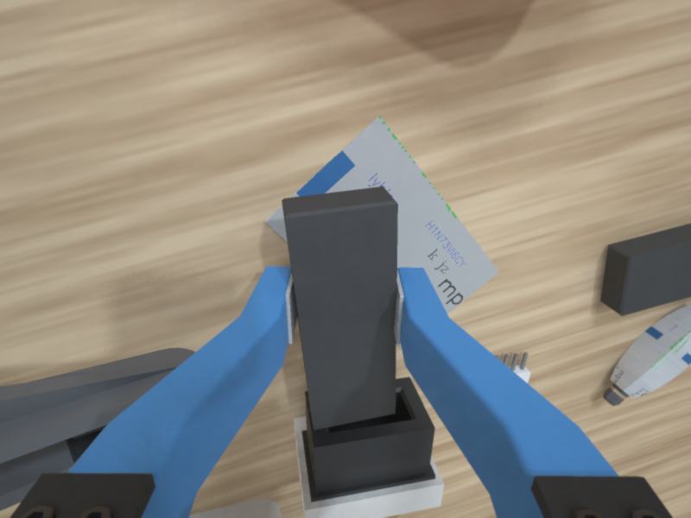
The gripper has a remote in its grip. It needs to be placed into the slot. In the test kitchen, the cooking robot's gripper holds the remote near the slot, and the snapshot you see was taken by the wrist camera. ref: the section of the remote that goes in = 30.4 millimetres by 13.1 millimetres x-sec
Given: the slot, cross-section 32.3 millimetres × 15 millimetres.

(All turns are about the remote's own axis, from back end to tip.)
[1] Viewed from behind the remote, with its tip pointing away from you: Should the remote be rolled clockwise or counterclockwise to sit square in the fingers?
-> Clockwise
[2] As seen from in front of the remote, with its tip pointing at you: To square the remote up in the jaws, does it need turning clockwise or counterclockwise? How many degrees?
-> 12 degrees counterclockwise
